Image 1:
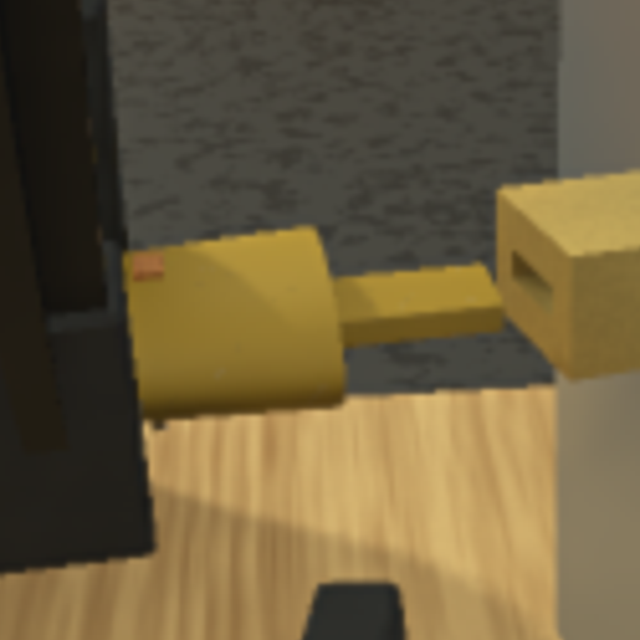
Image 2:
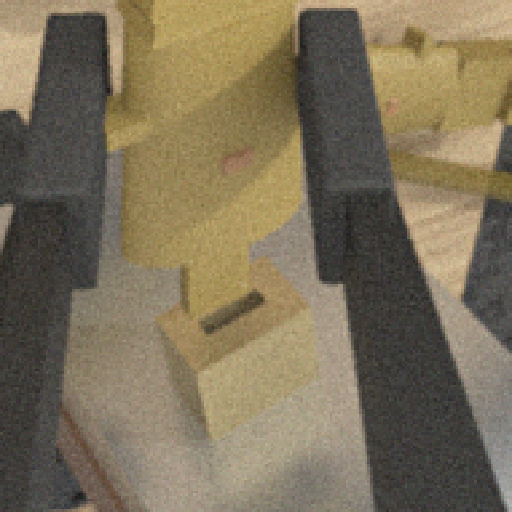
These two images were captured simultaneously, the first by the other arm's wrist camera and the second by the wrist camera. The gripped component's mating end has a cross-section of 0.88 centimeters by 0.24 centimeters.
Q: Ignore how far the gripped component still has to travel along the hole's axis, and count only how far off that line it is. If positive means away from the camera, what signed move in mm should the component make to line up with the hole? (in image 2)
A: +0.9 mm
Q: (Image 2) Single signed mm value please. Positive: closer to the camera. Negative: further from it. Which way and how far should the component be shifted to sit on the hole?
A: -0.9
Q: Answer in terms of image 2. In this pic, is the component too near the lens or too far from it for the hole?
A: Too near
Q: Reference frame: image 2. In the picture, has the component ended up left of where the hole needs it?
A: Yes
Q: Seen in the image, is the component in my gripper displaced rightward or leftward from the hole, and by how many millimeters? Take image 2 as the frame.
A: Leftward, 1.9 mm
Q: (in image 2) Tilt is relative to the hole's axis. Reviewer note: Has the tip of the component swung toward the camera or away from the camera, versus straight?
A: The tip has swung 3° toward the camera.
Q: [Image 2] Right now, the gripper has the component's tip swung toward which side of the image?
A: Left
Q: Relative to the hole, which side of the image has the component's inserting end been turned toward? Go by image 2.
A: Left
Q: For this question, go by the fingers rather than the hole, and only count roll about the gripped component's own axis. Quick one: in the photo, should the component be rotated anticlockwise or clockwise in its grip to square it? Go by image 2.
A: It should be rotated clockwise in its grip.
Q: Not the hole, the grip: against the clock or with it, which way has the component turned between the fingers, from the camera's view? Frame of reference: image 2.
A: against
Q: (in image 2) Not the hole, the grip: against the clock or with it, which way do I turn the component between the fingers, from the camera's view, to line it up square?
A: with
